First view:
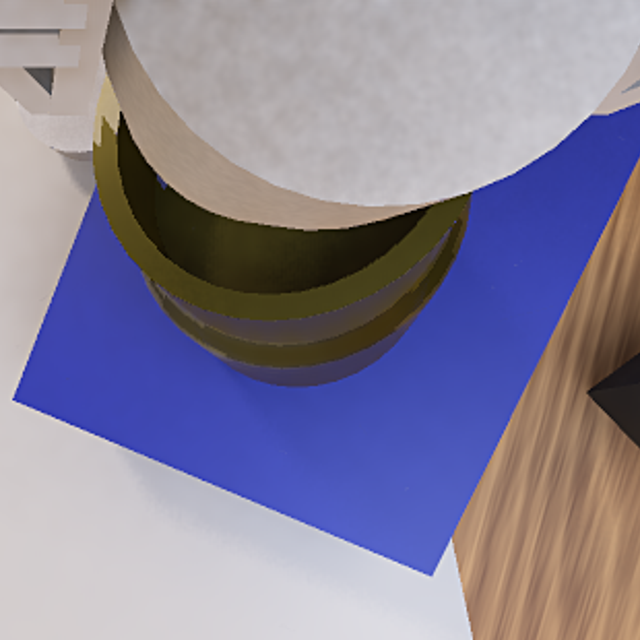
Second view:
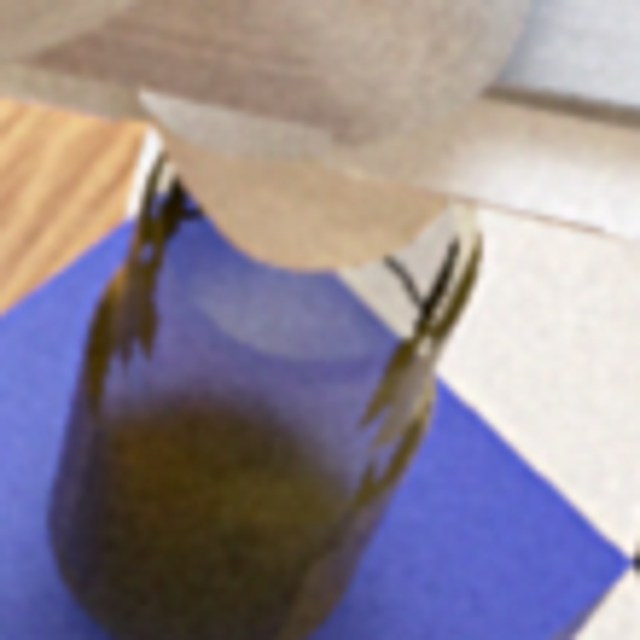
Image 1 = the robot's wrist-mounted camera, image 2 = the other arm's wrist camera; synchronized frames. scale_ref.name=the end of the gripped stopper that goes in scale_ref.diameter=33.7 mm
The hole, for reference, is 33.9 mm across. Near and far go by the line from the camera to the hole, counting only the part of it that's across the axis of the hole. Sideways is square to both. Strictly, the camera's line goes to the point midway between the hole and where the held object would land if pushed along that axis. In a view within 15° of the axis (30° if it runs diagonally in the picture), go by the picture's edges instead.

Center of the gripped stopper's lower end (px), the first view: (273, 63)
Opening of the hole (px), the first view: (280, 126)
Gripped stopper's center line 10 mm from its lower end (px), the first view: (312, 13)
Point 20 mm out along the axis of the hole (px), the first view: (269, 52)
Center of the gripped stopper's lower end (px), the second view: (330, 169)
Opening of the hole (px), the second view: (309, 229)
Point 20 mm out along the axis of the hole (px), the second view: (343, 138)
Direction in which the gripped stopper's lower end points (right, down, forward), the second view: [0.29, 0.57, 0.77]
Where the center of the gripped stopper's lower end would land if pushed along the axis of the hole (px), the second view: (306, 235)
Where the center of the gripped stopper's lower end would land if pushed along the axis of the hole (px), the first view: (280, 117)

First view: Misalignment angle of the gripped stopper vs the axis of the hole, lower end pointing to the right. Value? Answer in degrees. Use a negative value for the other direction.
-19

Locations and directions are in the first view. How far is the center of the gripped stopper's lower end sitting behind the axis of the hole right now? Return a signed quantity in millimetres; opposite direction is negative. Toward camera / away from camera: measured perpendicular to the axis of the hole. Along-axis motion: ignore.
+1.0

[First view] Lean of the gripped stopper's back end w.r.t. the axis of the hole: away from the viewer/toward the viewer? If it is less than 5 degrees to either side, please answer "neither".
neither
